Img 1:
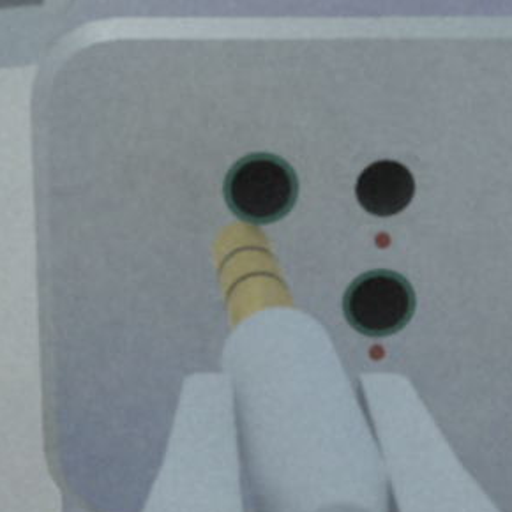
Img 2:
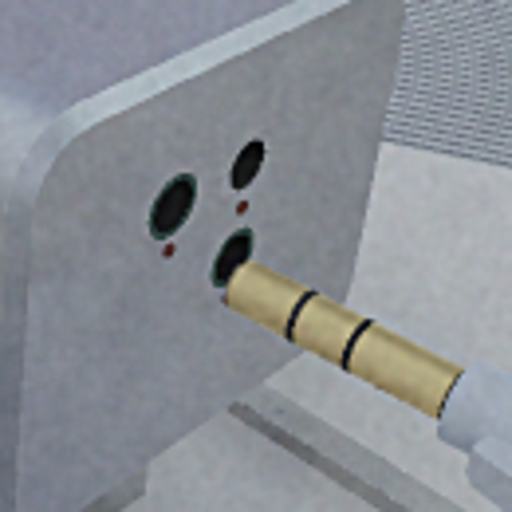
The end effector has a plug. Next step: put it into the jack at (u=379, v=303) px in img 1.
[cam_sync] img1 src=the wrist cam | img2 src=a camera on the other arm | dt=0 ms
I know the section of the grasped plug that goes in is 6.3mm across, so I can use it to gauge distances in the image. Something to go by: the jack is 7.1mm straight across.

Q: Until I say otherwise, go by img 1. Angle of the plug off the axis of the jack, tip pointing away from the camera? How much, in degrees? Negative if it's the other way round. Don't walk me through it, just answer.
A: 0
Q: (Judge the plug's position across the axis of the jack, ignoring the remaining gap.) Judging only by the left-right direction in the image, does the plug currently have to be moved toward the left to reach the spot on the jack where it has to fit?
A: No
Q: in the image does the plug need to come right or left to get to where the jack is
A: right
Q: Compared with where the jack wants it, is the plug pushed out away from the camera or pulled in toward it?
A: Pulled in
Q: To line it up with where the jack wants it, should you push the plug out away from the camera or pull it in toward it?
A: Push out
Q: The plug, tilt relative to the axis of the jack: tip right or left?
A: Left
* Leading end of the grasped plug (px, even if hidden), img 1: (239, 246)
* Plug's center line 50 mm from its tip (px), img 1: (314, 471)
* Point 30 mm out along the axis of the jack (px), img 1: (424, 419)
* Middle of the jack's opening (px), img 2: (233, 257)
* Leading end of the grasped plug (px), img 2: (236, 282)
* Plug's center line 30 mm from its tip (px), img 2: (460, 399)
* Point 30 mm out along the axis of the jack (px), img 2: (421, 368)
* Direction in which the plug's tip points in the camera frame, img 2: [-0.74, -0.45, 0.50]
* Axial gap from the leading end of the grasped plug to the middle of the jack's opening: 12.7 mm
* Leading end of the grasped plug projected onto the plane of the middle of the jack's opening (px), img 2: (154, 233)
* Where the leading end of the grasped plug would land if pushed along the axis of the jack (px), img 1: (233, 209)
